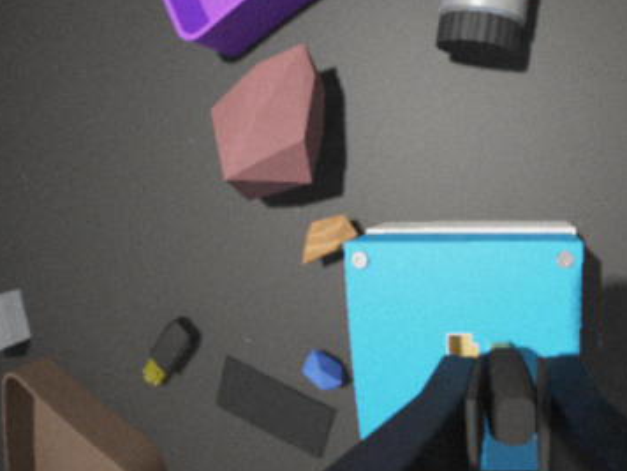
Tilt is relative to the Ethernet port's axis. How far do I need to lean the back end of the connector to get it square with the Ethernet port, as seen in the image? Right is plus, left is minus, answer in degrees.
-8°
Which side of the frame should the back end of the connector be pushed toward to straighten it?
Left
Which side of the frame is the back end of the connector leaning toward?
Right
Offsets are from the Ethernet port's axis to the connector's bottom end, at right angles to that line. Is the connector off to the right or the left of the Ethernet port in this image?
The right
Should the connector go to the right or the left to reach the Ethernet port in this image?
The left
